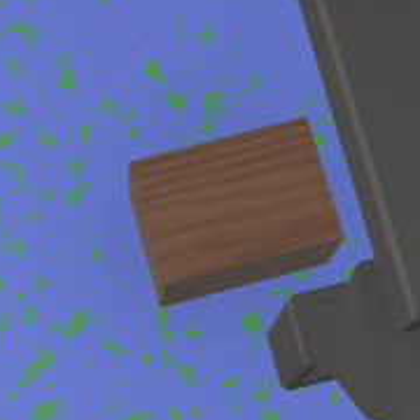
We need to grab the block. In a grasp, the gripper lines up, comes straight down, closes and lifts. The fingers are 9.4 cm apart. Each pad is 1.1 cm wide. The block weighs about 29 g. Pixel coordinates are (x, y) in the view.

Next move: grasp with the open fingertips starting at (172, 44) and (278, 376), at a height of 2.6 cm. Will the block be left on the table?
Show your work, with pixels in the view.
Way in: clear.
The fingers overlap it by 0.4 cm from their tips.
Width at the pads: 3.3 cm
Once gripped, the pads press on it head-on.
Weight: about 29 g
Center of mass: (231, 214), 0.3 cm horizontally from the middle of where it's gripped
The pads can hold that.
Answer: No.
